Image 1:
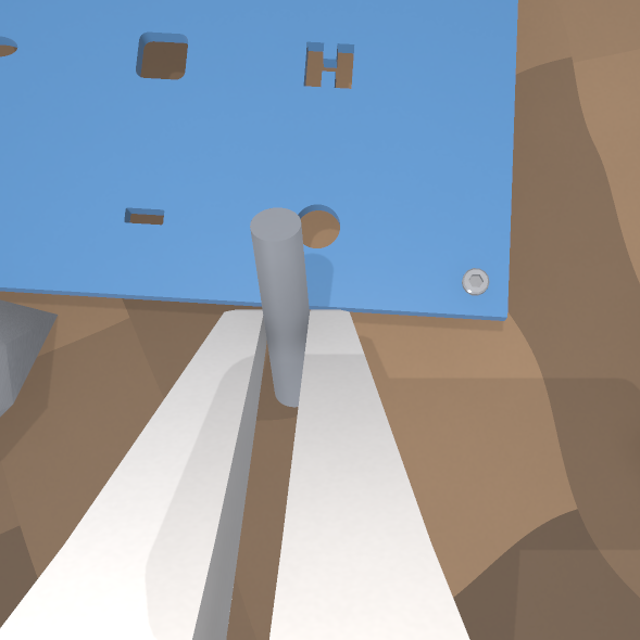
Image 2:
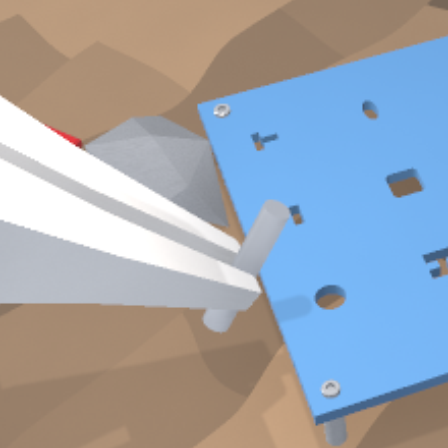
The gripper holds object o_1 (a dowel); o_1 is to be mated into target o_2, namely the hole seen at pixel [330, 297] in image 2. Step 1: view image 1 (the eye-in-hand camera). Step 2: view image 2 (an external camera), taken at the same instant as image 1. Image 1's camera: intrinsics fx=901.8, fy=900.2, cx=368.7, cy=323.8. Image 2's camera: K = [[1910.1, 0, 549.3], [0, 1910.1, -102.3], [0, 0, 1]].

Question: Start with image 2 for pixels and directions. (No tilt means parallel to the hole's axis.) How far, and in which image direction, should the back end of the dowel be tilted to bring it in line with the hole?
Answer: 31° to the left
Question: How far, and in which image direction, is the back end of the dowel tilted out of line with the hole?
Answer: 31° to the right
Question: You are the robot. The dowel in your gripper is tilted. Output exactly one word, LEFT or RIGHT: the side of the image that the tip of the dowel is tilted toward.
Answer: LEFT
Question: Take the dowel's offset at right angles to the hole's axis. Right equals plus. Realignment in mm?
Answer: 27.6 mm
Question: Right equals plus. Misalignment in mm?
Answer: -27.6 mm
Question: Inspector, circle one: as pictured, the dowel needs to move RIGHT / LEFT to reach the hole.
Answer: Right
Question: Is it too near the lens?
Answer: Yes
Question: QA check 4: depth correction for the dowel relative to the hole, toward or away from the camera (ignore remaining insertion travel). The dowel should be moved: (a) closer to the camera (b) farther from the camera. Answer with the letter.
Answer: b
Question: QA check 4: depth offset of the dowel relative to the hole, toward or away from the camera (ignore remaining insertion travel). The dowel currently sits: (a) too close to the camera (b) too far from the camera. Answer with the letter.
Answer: a
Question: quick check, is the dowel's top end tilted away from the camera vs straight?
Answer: yes
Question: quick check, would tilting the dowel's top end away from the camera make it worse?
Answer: yes
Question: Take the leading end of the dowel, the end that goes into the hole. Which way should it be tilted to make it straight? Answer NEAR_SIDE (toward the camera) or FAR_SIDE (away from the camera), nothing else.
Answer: FAR_SIDE
